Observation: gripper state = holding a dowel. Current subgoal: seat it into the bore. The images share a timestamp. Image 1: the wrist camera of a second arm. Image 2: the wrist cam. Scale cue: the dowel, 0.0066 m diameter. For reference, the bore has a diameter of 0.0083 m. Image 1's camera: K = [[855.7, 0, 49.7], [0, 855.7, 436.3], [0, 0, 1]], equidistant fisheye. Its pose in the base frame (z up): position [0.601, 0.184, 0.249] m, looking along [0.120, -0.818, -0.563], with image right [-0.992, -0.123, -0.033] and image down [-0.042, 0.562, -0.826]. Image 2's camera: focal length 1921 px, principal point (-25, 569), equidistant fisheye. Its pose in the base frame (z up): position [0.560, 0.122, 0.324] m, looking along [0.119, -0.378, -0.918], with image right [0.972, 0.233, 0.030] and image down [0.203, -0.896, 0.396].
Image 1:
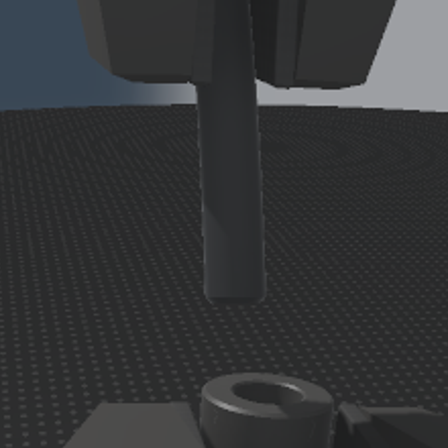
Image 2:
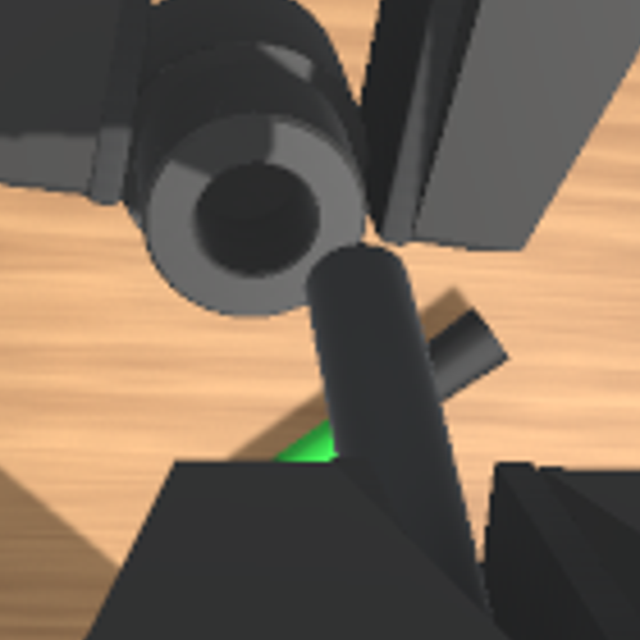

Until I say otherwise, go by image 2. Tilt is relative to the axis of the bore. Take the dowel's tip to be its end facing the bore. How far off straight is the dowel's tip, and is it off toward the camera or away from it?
11°, toward the camera
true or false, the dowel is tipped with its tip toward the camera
true
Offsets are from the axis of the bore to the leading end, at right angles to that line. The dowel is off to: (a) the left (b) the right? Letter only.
b
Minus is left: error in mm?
5.4 mm
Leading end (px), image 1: (235, 302)
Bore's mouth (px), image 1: (268, 391)
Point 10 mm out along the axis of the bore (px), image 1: (275, 306)
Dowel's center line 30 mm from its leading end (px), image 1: (222, 32)
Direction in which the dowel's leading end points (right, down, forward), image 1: [0.04, 0.98, 0.18]
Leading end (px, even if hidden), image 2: (355, 279)
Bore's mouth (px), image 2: (255, 220)
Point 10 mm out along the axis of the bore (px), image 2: (270, 288)
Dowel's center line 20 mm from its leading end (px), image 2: (405, 506)
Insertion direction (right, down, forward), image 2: [0.03, -0.58, 0.81]
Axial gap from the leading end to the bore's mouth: 10.8 mm
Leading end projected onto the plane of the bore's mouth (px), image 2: (333, 206)
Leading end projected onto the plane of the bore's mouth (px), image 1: (229, 396)
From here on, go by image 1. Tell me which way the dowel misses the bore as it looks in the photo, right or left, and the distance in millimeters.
Left, 4.4 millimeters
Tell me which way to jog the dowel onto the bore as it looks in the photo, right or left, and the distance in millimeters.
Right, 4.4 millimeters
